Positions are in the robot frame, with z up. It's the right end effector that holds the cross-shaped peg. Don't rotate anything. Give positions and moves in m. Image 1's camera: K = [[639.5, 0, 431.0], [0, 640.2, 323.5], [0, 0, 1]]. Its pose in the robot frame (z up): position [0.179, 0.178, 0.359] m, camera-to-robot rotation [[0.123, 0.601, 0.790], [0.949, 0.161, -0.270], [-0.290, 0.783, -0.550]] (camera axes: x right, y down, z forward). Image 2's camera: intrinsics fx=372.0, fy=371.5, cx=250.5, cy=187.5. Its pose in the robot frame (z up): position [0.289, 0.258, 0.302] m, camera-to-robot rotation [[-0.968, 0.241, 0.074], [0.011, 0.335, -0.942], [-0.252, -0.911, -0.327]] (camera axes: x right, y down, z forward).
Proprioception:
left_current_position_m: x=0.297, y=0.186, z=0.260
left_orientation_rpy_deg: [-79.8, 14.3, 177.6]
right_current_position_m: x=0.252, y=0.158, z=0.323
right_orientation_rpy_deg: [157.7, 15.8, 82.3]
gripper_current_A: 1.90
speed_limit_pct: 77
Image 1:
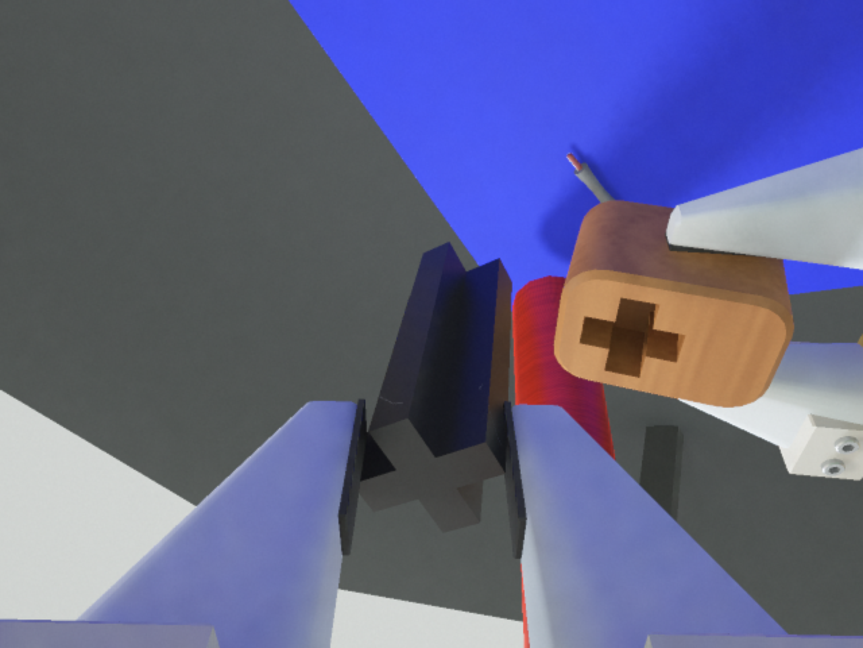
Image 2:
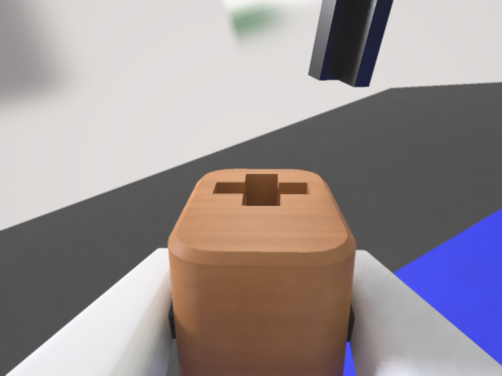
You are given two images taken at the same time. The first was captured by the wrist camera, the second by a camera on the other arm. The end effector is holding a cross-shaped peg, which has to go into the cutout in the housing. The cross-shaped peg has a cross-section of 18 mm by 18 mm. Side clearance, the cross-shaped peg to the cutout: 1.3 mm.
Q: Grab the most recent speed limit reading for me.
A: 77%
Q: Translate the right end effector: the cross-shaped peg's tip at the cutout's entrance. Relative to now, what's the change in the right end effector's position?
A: x=0.027, y=0.031, z=-0.015
